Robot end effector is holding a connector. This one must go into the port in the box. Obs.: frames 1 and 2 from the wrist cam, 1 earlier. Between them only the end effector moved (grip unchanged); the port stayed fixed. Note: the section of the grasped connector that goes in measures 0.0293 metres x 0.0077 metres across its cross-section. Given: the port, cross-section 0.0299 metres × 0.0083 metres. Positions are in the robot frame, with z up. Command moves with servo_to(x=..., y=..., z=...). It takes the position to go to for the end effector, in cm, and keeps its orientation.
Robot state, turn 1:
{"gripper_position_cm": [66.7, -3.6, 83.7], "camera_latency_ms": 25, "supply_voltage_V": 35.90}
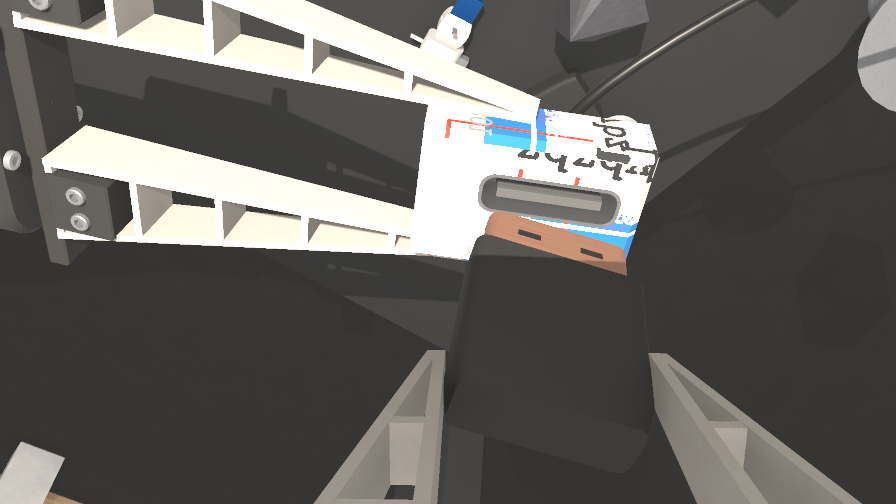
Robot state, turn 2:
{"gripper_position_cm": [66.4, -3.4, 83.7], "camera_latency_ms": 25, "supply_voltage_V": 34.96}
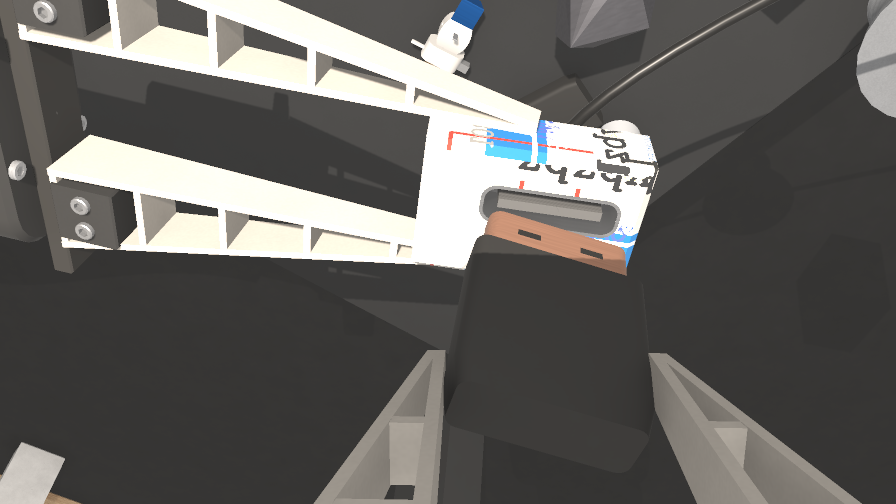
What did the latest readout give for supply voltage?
34.96 V
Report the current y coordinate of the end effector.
-3.4 cm
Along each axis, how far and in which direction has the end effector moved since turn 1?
[-0.3, 0.2, 0.0]
